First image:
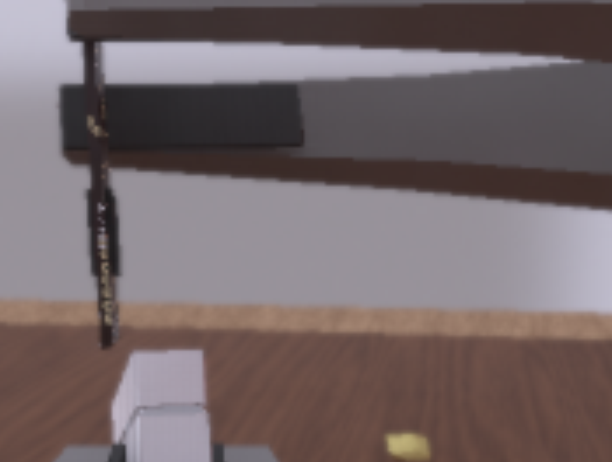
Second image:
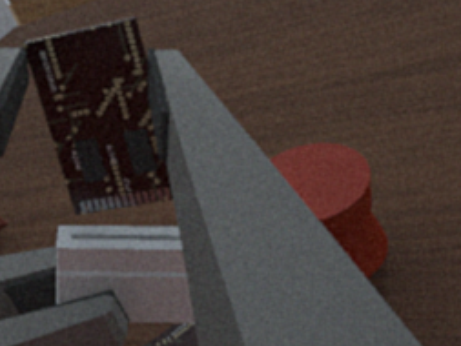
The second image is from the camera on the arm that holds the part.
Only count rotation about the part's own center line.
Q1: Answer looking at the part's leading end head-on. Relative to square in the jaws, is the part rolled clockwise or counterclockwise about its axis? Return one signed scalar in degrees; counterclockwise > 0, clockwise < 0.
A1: 7
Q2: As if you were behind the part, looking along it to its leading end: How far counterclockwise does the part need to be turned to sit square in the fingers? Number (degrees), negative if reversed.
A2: 7
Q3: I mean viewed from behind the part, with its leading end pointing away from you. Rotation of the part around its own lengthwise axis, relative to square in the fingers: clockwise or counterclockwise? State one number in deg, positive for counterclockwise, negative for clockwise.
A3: -7
